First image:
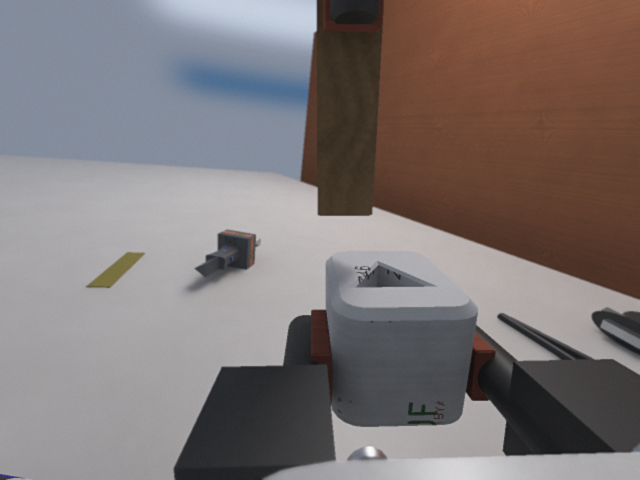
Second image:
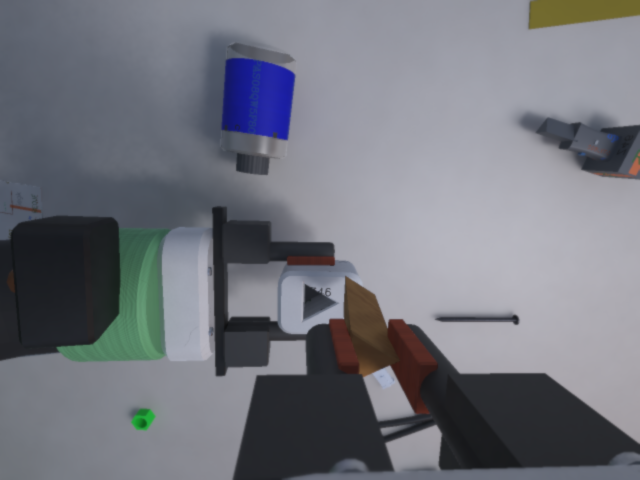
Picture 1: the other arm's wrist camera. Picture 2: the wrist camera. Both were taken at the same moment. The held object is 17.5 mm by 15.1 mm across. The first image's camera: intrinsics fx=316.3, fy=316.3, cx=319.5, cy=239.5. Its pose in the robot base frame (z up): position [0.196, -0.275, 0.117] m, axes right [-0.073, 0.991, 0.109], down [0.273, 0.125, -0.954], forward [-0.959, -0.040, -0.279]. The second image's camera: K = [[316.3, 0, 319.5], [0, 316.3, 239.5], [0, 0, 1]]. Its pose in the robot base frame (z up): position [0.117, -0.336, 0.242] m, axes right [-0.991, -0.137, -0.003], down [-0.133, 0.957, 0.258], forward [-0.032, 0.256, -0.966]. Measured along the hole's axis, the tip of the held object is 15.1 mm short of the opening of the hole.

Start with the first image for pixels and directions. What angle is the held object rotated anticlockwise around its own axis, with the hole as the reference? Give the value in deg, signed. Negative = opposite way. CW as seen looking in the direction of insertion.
-1

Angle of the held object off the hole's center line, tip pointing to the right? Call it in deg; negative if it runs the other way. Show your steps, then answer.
Tip at (343, 212)
50 mm back along its center line: (347, 39)
If it were straight, that would be at (347, 42)
The difference has a component of 1.0 px to the right
At about 3.52 px/mm, that's 1.0 / 3.52 = 0.3 mm
Its back end leans asin(0.3 / 50) = 0° that way
=> 0

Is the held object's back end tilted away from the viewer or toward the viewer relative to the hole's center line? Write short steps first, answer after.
If it were straight, the held object would be seen about 79° from end-on
It's seen about 75° from end-on
Its back end leans 79 - 75 = 4° toward the viewer, so its tip points away from the viewer
=> Toward

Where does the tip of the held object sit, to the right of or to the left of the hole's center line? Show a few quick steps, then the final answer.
Tip at (343, 212), hole at (387, 276)
Gap along the axis ≈ 15.1 mm
Pushed straight in, it lands at (342, 255)
Its miss has a component of 45.2 px to the left
Scale that way ≈ 3.18 px/mm
Offset = 45.2 / 3.18 = 14.2 mm
=> Left

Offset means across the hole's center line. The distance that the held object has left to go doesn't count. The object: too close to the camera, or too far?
Too far
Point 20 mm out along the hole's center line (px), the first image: (391, 208)
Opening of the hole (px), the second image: (314, 302)
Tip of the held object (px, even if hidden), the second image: (354, 292)
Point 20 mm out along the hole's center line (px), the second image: (314, 316)
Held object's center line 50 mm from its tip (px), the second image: (362, 338)
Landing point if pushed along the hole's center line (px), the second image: (351, 284)
